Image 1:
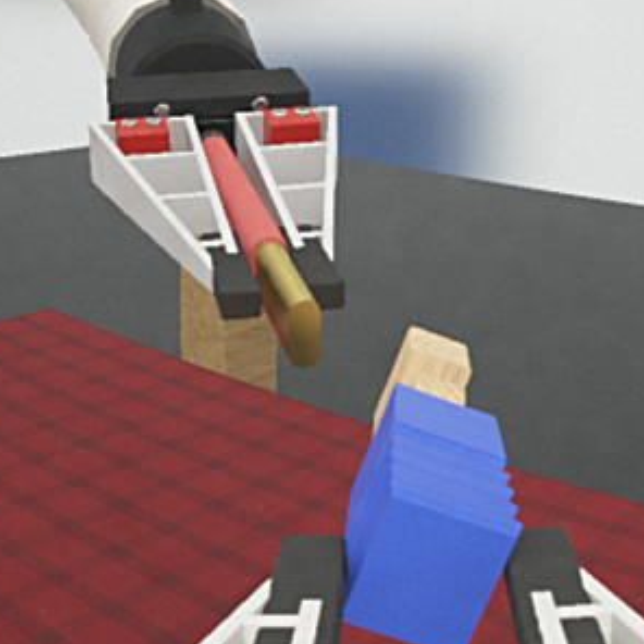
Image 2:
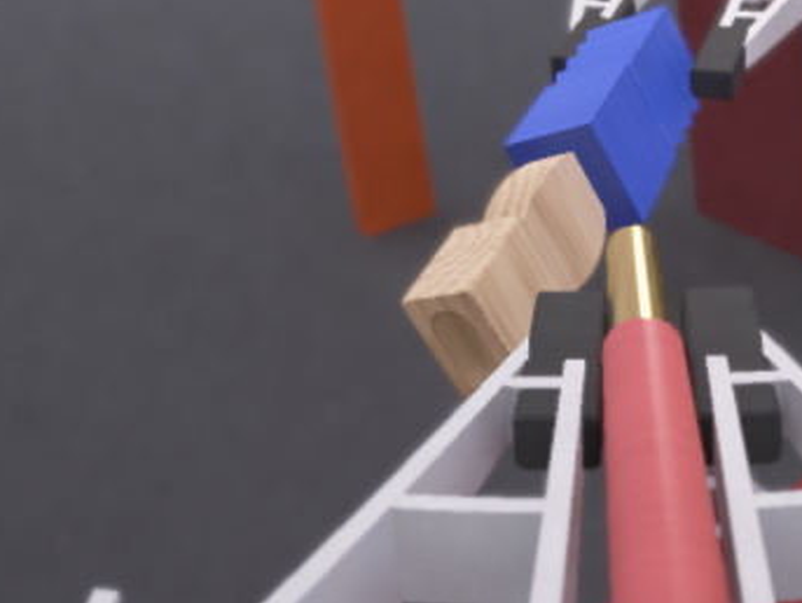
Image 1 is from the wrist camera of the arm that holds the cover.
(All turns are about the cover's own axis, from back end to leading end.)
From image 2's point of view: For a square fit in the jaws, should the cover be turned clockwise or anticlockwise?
Clockwise
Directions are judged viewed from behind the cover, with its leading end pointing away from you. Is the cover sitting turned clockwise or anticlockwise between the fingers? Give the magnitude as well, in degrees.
23° clockwise
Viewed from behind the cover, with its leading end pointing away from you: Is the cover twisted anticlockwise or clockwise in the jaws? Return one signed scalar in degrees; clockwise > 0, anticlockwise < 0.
23
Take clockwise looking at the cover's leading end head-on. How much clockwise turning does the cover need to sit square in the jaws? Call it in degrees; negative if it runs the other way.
23
